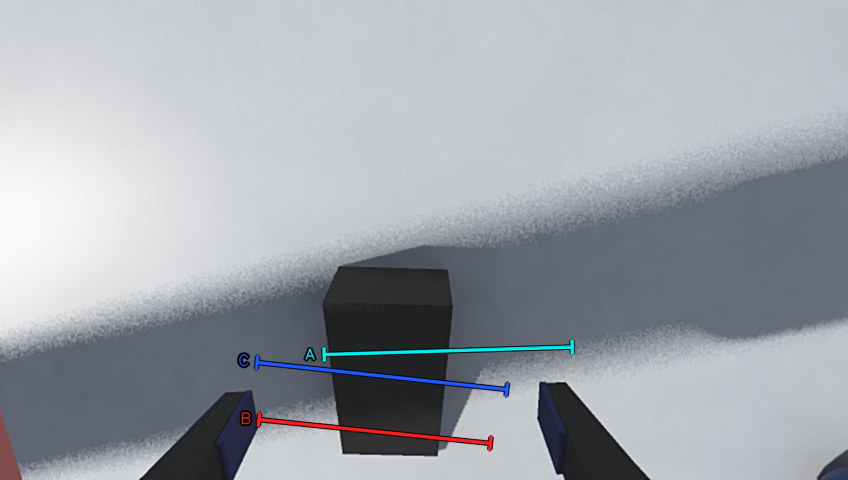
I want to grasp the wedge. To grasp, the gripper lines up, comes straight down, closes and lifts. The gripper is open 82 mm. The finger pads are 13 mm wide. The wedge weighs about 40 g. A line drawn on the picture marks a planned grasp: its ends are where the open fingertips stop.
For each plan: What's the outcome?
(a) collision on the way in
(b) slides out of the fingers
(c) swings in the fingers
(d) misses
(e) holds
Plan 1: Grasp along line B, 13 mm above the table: d
